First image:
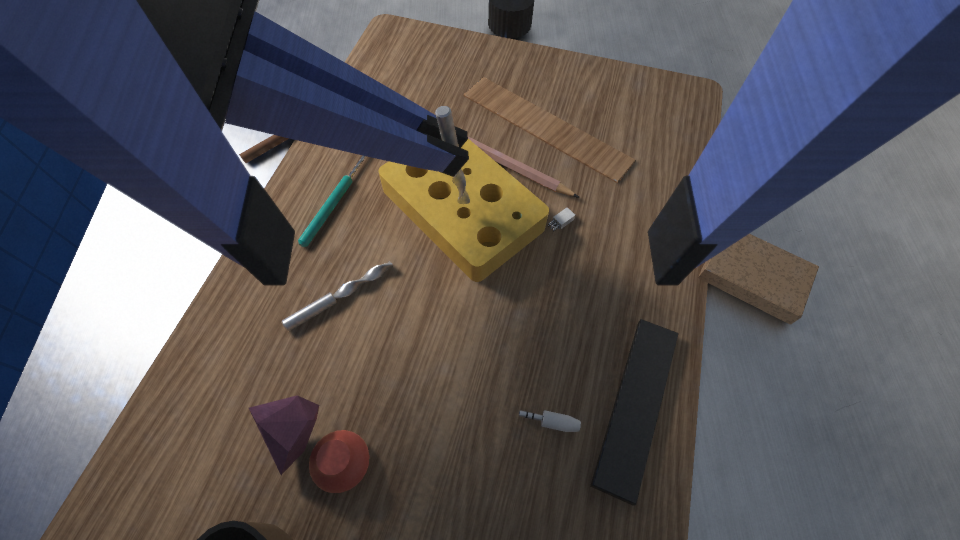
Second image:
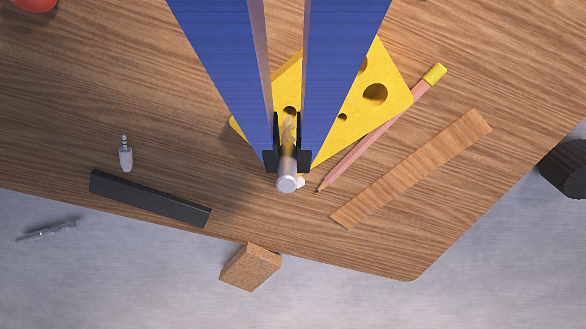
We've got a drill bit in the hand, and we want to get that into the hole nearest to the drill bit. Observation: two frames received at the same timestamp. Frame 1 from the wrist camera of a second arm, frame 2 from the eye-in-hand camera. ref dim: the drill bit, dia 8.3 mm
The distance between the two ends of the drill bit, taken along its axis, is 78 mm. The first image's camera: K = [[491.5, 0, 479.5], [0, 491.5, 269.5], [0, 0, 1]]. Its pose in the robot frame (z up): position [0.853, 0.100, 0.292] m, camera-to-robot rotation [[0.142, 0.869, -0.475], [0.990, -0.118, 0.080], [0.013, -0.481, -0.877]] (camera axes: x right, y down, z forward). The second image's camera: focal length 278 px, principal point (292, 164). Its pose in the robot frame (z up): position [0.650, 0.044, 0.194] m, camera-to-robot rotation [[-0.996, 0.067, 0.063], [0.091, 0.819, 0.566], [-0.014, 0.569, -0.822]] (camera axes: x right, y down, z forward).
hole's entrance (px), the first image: (463, 212)
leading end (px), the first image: (463, 201)
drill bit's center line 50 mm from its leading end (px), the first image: (451, 148)
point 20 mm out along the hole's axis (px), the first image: (463, 194)
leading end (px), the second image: (289, 120)
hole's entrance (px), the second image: (289, 112)
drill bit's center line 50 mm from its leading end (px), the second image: (287, 154)
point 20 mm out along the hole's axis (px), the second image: (288, 126)
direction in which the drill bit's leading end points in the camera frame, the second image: [0.00, -0.46, 0.89]
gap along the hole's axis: 12 mm
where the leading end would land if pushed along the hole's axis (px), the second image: (289, 112)
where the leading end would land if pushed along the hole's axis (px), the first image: (464, 212)
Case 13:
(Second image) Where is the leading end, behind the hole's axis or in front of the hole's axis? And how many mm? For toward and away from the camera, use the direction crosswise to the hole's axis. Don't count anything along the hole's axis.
0 mm
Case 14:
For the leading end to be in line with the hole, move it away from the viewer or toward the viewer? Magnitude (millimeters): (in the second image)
0 mm
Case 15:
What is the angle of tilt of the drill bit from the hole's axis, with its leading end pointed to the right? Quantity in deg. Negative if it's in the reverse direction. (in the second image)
-0.4
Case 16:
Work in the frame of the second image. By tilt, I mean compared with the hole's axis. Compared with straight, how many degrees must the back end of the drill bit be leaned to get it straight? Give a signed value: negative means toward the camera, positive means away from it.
+7.1°
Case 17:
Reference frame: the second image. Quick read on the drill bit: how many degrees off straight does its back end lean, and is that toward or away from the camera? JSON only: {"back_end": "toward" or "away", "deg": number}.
{"back_end": "toward", "deg": 7.1}
